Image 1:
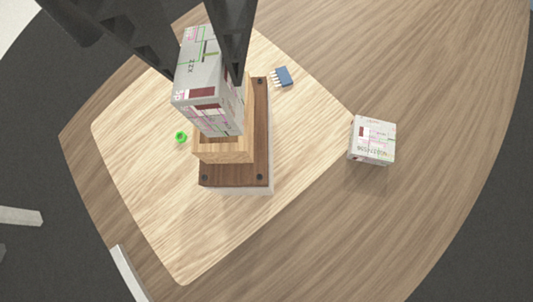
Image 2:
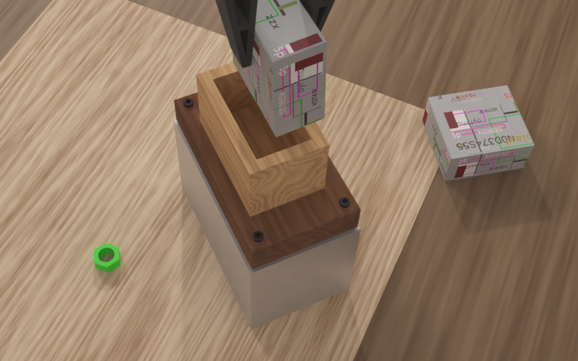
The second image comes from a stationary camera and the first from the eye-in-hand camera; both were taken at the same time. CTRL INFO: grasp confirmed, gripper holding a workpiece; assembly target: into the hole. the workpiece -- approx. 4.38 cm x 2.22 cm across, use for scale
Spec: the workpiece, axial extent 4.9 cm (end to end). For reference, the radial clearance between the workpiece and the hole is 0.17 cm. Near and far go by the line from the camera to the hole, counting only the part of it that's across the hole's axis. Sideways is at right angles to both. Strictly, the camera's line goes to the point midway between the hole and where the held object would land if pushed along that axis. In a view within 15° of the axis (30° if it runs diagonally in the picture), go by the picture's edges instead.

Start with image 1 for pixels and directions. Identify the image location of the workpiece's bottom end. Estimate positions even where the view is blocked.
(227, 103)

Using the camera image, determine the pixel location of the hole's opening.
(220, 109)

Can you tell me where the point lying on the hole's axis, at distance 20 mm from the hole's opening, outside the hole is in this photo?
(211, 95)

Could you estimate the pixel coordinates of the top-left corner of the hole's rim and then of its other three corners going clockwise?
(205, 80), (240, 78), (237, 142), (199, 143)

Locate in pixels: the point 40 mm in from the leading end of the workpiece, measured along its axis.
(205, 67)

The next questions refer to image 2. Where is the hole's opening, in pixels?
(261, 108)

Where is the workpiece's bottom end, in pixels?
(278, 90)

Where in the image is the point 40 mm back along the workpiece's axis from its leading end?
(275, 26)

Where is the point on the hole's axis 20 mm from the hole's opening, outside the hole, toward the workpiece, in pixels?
(261, 78)

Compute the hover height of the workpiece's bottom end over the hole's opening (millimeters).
9.9 mm

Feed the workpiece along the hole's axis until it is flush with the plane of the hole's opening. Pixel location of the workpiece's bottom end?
(277, 105)

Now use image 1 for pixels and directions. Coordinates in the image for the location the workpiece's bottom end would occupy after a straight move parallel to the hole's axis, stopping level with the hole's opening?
(230, 110)

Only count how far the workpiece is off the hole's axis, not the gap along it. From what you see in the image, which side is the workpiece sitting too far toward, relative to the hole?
The right

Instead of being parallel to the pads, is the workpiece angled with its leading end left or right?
right

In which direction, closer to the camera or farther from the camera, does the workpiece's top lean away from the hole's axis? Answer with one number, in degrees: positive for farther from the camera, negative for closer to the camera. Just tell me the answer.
+1

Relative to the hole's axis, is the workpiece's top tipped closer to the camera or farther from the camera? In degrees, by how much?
farther, 1 deg

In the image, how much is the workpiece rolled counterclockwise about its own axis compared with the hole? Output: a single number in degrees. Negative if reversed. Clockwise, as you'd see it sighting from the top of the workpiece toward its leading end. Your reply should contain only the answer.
0

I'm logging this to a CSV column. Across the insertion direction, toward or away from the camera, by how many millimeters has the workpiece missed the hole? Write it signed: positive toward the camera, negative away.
4.5

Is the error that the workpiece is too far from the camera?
No

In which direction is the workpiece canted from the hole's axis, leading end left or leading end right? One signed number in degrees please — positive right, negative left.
+3

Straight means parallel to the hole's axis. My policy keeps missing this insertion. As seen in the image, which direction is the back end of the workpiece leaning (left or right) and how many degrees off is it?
Left, 3 degrees

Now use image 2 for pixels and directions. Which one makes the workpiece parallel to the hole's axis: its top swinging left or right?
right

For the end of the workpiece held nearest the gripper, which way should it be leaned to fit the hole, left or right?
right
